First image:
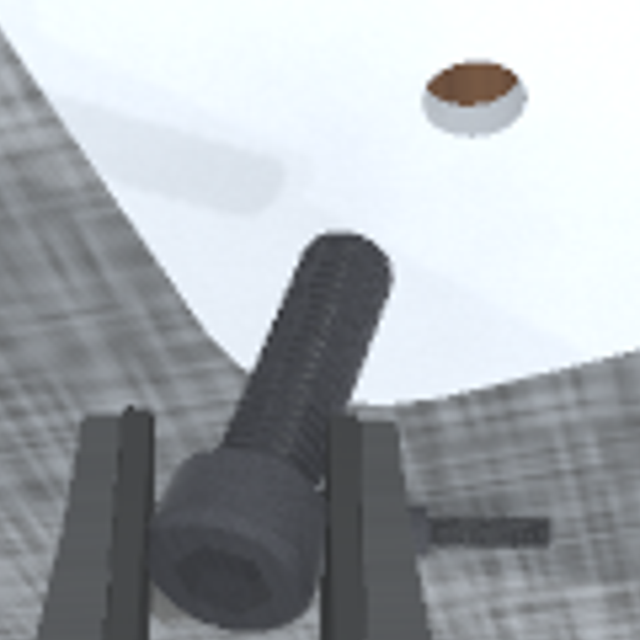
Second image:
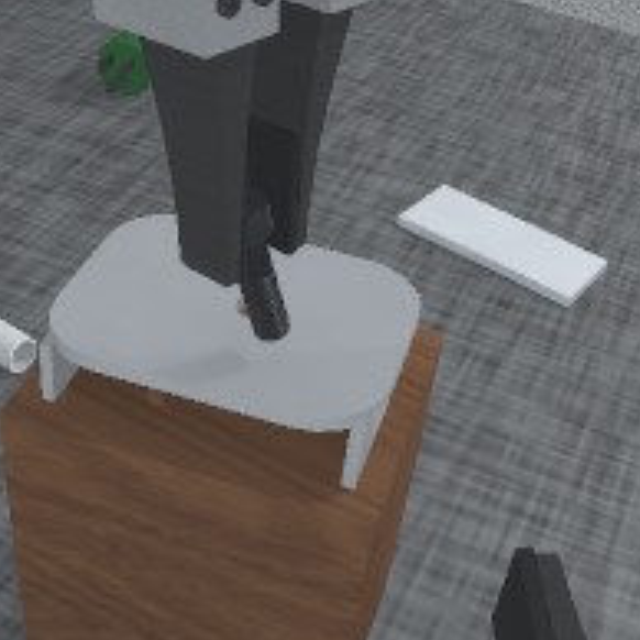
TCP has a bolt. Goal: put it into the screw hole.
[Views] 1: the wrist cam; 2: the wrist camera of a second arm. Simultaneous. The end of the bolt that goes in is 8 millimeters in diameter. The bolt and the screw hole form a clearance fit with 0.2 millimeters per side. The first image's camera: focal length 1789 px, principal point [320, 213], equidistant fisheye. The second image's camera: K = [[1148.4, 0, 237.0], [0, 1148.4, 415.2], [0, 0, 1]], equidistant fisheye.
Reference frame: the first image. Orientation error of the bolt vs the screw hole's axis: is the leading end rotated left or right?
right
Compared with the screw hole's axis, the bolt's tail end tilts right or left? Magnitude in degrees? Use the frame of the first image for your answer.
left, 15°
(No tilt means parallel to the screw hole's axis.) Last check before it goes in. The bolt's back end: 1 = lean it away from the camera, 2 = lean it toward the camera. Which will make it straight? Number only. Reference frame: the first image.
1
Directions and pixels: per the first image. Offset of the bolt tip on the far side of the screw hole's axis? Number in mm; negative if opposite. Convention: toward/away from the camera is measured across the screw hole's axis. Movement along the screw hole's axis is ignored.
12.3
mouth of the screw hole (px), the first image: [474, 100]
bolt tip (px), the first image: [348, 266]
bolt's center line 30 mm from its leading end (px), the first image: [242, 532]
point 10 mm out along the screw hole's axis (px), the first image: [483, 191]
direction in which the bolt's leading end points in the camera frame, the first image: [0.26, -0.60, 0.76]
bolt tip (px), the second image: [272, 330]
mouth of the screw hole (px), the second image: [253, 306]
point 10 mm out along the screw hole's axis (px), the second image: [256, 270]
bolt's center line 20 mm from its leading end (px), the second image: [251, 260]
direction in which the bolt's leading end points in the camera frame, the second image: [0.23, 0.65, 0.73]
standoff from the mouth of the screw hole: 5.9 mm
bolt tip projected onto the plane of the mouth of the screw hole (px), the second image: [270, 351]
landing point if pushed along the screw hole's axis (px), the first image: [347, 213]
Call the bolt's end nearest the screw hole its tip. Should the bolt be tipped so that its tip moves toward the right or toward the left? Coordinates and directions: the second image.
Its tip should move toward the left.
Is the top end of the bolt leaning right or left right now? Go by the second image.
Left
